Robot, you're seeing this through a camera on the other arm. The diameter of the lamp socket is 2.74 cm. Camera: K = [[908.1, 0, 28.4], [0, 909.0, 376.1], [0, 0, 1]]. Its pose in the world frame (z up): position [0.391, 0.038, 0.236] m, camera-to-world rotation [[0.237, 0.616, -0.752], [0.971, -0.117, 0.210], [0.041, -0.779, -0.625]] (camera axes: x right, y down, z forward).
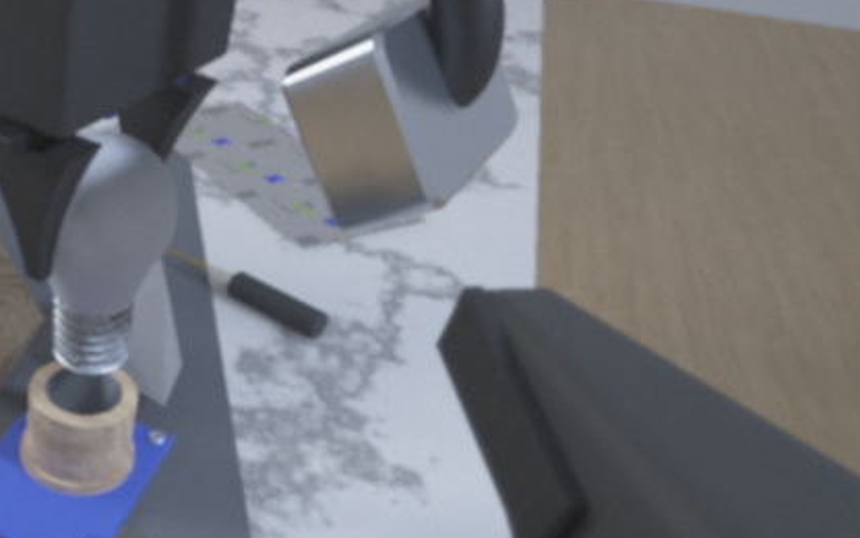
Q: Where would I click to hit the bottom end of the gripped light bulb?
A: [91, 351]
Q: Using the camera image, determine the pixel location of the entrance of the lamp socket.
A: [83, 390]
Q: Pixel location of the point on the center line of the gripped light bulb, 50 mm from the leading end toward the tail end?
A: [98, 224]
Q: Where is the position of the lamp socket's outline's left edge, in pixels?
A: [44, 386]
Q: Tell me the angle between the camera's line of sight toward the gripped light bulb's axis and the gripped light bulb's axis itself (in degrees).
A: 49 degrees
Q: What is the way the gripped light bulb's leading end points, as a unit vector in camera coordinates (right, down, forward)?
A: [0.00, 0.74, 0.67]
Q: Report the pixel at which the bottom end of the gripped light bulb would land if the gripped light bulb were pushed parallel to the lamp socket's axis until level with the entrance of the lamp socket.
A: [86, 392]
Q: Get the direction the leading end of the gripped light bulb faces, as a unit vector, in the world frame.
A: [-0.05, 0.06, -1.00]
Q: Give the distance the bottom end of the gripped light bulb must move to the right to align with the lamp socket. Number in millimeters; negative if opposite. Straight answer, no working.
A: -1.2
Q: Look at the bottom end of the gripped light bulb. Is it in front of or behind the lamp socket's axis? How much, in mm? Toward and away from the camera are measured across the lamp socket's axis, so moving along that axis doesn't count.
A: In front, 1.2 mm
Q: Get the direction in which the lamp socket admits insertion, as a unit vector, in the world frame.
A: [0.00, 0.00, -1.00]
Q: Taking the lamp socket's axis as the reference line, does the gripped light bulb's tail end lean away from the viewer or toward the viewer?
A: Toward
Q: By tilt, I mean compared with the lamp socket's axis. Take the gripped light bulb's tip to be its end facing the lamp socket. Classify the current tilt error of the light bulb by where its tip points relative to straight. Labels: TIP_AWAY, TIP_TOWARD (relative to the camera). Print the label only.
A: TIP_AWAY
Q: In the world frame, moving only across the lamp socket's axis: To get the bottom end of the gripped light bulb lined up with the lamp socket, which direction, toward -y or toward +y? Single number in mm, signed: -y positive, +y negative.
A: 0.7
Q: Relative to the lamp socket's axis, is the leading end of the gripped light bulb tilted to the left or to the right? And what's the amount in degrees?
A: Right, 2 degrees
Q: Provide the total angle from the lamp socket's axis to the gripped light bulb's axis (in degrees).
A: 5 degrees
